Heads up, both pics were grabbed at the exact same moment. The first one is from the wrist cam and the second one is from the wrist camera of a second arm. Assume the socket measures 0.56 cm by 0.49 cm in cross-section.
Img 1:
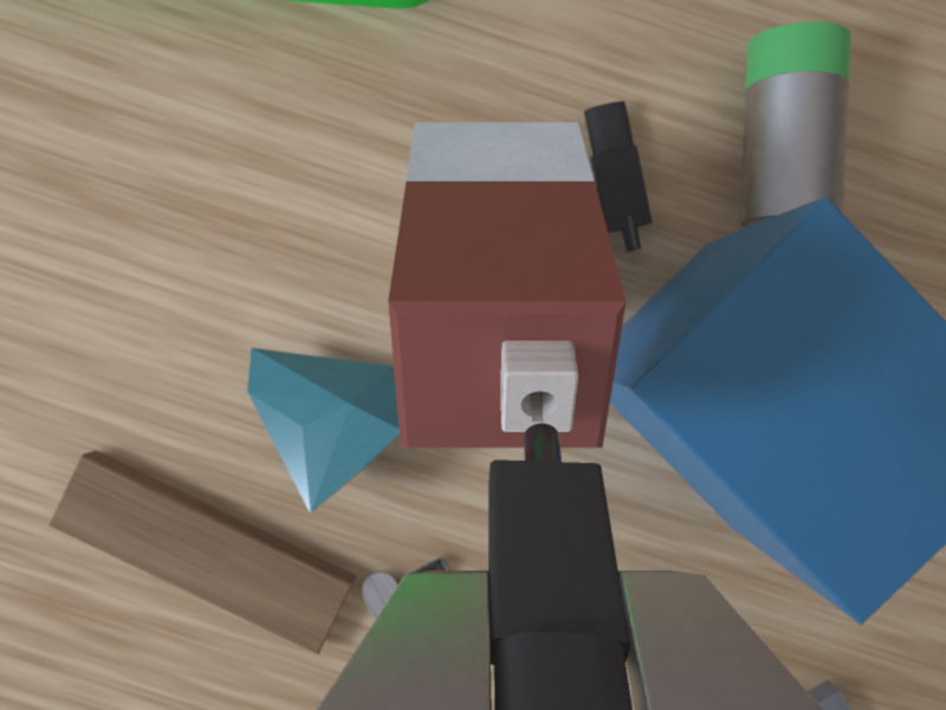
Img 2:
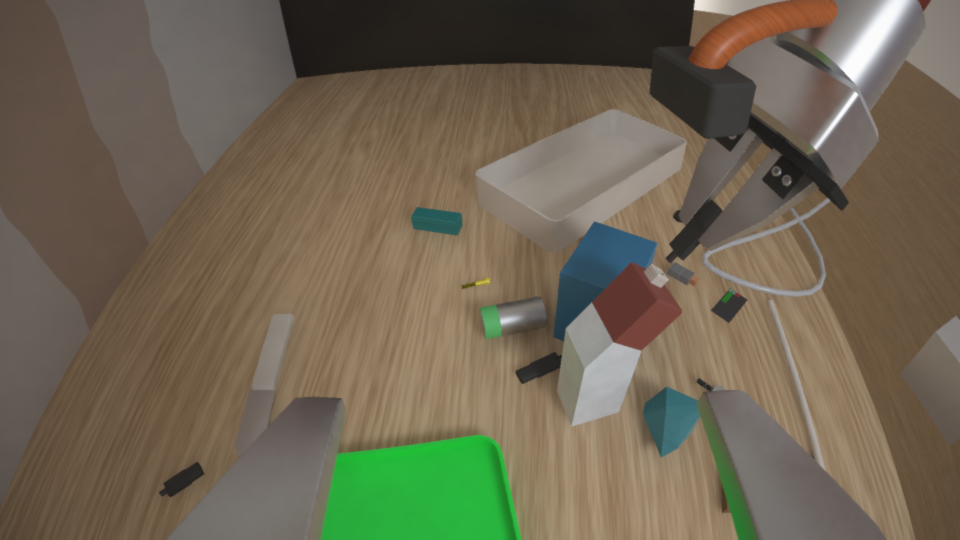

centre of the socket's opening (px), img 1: (539, 404)
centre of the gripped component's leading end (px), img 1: (541, 435)
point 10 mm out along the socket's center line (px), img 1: (544, 460)
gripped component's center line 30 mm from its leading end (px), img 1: (559, 665)
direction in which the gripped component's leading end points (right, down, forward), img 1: [0.01, -0.62, 0.78]
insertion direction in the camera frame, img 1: [0.00, -0.64, 0.77]
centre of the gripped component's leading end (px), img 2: (668, 260)
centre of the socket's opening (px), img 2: (660, 271)
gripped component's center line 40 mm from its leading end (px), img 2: (716, 209)
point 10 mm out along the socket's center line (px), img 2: (672, 259)
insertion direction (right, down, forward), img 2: [-0.56, 0.69, 0.46]
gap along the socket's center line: 8.3 mm
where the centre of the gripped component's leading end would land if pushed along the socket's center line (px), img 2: (658, 270)
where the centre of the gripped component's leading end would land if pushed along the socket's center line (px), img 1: (536, 390)
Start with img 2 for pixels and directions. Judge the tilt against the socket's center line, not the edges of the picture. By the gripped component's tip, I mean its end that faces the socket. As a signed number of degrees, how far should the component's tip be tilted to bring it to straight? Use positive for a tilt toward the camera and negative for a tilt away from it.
+2°
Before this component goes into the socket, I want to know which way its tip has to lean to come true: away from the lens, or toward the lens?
Toward the lens
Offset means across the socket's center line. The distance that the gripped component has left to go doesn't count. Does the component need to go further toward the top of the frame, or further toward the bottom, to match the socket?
Further toward the bottom
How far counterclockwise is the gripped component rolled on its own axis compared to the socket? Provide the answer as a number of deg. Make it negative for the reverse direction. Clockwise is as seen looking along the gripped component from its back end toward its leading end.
-2
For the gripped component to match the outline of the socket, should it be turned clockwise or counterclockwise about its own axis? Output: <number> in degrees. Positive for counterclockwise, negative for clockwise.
2
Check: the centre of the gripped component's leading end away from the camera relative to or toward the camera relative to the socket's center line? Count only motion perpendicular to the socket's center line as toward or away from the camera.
toward
